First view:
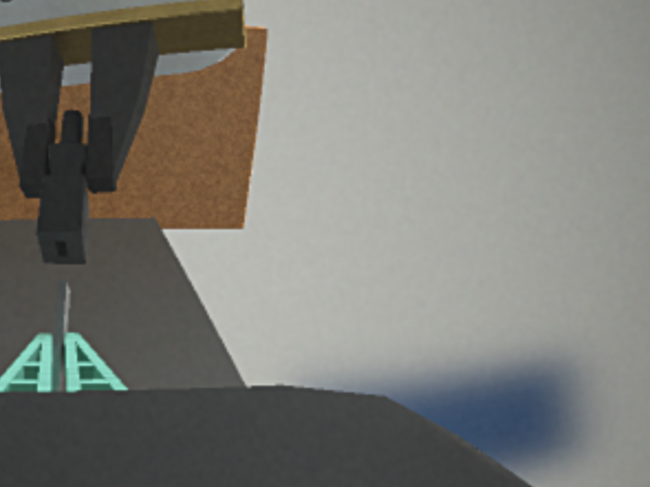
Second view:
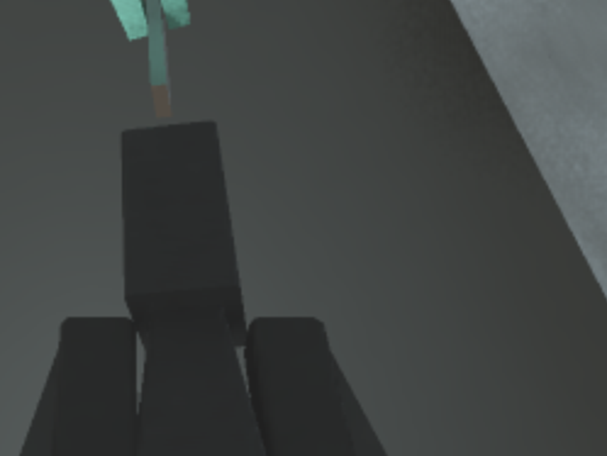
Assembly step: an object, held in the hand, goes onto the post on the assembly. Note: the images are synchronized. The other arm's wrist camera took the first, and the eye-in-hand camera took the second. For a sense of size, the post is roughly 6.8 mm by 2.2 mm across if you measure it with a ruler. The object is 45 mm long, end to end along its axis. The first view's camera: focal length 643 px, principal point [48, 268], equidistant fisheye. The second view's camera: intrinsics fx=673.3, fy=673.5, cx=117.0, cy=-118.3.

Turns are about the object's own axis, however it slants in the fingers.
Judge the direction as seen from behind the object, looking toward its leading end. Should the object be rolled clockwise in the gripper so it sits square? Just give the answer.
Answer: yes

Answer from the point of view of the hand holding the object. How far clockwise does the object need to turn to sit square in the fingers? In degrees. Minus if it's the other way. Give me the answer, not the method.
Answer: 9

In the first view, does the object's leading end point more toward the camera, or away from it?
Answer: toward

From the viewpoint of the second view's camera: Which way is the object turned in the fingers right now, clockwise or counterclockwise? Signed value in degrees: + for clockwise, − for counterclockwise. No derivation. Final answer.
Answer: -9
